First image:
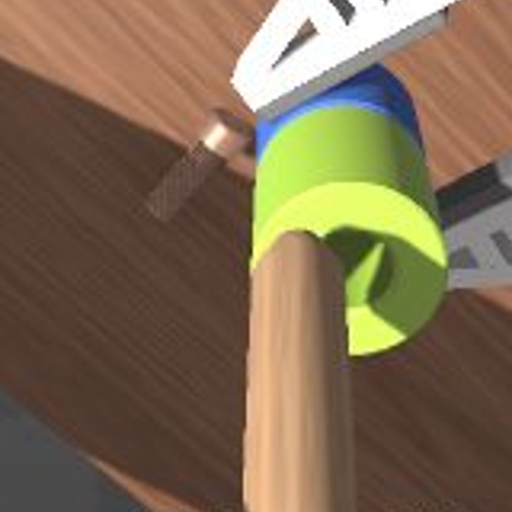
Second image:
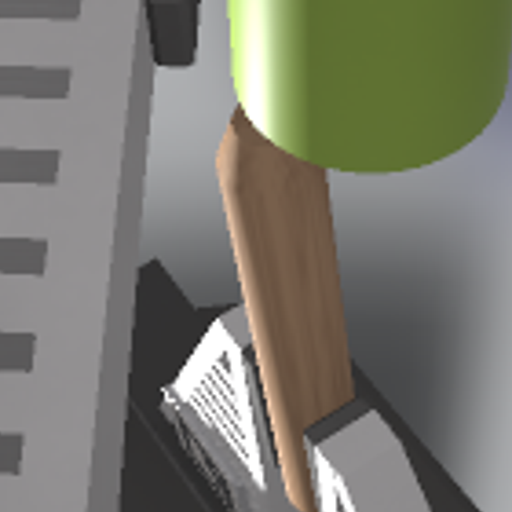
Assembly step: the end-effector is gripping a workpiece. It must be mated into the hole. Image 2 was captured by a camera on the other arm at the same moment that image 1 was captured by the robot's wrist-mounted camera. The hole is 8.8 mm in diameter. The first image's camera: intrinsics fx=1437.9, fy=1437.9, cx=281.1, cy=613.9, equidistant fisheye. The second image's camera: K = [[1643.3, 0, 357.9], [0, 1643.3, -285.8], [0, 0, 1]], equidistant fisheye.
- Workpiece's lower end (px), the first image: (298, 251)
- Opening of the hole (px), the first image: (350, 273)
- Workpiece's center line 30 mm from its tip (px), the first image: (299, 452)
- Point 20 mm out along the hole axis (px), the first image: (358, 377)
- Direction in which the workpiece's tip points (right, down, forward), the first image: [0.01, -0.71, 0.70]
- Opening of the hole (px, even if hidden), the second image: (370, 69)
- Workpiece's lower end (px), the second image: (264, 119)
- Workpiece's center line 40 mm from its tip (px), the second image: (305, 370)
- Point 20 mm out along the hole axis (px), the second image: (366, 231)
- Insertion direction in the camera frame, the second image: [0.01, -0.81, -0.59]
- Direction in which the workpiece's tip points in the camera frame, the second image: [-0.05, -0.78, -0.63]
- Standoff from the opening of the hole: 7 mm
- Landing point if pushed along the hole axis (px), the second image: (261, 57)
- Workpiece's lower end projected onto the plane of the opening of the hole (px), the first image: (297, 219)
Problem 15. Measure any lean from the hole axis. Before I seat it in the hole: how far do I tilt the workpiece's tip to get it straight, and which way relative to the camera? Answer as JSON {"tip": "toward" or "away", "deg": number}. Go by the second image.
{"tip": "away", "deg": 3}
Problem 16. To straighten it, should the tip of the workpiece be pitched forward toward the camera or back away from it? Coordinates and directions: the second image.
The tip should be pitched back away from the camera.
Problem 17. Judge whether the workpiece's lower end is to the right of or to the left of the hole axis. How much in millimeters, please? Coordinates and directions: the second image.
Left, 8 mm
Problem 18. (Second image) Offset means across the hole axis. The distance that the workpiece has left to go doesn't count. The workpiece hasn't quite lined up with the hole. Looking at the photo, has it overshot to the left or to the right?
It has overshot to the left.
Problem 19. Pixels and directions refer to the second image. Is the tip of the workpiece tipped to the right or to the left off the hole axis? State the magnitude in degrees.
Left, 4°
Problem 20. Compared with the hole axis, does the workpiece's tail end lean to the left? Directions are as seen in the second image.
No
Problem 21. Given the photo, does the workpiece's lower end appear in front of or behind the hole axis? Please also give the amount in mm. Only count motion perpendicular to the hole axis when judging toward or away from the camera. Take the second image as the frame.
Behind, 1 mm
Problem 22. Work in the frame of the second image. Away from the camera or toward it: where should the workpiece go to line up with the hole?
Toward it
